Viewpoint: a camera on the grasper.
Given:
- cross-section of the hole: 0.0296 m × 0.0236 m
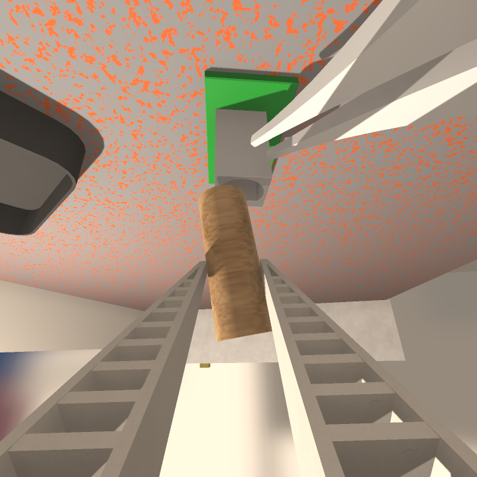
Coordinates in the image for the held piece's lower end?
(221, 198)
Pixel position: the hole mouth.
(241, 192)
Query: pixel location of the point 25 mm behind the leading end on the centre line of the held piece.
(228, 238)
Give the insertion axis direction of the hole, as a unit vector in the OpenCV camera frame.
[-0.02, -0.92, 0.39]
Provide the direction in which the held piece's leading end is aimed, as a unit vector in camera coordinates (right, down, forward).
[-0.17, -0.91, 0.37]
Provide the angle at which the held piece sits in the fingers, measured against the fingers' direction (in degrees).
52
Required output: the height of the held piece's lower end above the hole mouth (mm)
11.6
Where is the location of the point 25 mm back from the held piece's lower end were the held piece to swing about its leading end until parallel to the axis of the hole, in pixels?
(221, 238)
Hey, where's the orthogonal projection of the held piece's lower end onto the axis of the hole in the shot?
(241, 208)
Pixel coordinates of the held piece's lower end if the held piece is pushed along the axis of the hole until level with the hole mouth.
(221, 182)
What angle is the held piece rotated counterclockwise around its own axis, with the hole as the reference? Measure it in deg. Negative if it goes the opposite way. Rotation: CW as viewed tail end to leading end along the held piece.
6
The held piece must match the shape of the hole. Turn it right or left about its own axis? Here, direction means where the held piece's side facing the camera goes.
Right
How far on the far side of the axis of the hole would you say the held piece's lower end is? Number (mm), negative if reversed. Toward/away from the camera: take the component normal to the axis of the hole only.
-11.5
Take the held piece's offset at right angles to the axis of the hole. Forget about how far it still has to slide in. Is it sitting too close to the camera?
Yes
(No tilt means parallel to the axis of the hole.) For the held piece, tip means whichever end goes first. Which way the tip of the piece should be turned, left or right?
It should be turned to the right.
